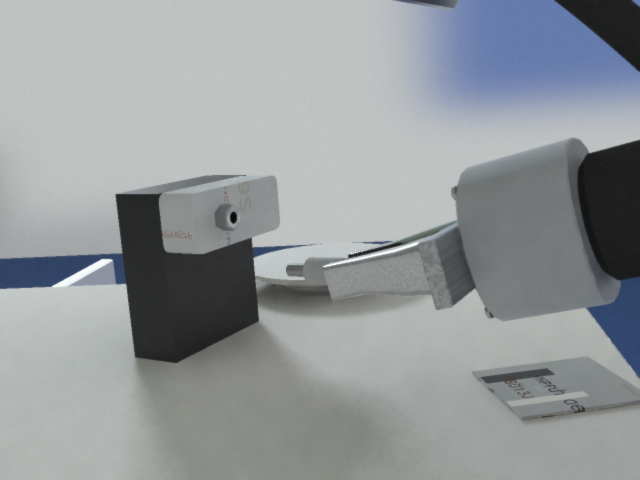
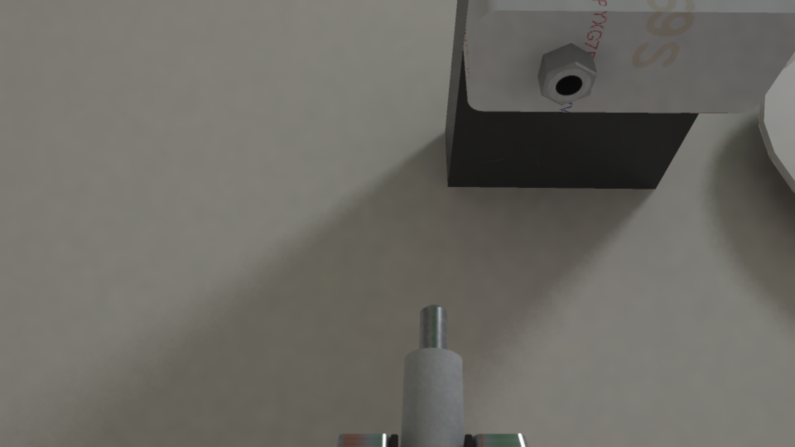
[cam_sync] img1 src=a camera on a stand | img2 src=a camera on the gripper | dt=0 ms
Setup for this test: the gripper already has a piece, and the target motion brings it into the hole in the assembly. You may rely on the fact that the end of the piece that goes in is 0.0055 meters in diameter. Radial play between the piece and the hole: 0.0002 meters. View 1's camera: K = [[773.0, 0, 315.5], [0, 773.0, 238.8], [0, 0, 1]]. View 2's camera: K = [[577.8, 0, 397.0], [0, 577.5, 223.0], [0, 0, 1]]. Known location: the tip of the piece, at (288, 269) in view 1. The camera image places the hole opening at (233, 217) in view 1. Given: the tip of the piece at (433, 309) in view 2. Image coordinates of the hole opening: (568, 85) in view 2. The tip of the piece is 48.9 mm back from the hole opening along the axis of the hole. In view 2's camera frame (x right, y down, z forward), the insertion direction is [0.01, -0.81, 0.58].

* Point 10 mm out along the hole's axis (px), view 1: (250, 217)
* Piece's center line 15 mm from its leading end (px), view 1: (318, 270)
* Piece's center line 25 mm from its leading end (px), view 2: (432, 435)
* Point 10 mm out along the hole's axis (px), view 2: (576, 116)
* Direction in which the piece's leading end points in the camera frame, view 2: [0.05, -0.79, 0.61]
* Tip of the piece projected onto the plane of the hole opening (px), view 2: (429, 134)
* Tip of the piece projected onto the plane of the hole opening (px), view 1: (196, 264)
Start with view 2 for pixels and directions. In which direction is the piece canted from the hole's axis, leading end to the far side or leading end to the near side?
Far side
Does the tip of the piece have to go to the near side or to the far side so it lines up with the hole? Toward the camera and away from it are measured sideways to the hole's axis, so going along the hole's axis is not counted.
Near side
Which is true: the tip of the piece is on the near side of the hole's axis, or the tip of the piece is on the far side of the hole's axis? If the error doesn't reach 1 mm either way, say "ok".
Far side
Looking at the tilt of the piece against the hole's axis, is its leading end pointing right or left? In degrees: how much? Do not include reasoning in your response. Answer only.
Right, 1 deg
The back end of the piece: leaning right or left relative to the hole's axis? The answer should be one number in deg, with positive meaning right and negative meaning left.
-1
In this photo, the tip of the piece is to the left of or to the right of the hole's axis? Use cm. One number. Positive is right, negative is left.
-3.39
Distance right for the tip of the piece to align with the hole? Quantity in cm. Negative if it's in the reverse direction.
3.39
